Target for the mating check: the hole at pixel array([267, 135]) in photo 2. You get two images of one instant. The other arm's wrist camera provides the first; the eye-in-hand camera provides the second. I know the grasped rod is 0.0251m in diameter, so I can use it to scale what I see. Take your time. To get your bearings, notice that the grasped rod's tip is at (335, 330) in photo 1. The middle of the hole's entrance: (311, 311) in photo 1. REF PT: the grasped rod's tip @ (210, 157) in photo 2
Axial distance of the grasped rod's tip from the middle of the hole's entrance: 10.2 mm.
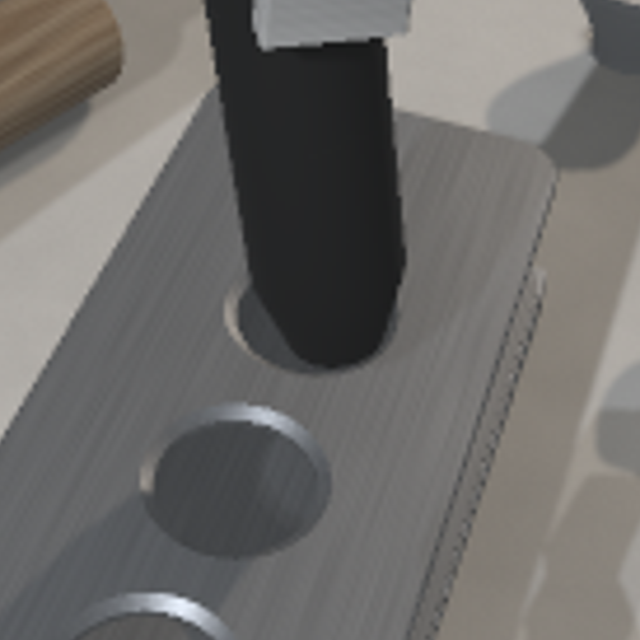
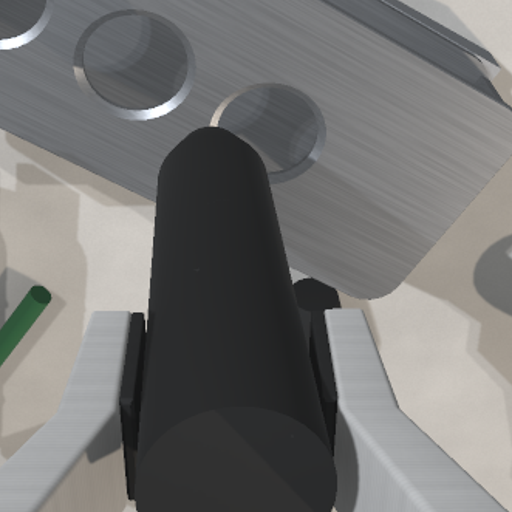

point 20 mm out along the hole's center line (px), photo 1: (318, 226)
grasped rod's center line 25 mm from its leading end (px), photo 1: (321, 217)
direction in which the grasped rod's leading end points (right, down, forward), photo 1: [0.10, 0.80, 0.58]
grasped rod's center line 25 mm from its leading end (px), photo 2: (214, 204)
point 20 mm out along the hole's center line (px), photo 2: (271, 178)
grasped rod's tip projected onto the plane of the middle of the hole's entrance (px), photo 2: (211, 136)
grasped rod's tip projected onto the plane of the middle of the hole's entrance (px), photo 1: (332, 373)
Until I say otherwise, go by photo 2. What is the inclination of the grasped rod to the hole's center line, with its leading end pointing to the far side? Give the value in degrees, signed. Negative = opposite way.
8
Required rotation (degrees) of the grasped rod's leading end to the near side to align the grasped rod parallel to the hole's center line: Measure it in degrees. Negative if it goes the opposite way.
8
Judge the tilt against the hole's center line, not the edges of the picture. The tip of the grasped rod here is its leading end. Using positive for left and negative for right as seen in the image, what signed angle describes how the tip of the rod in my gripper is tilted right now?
3°
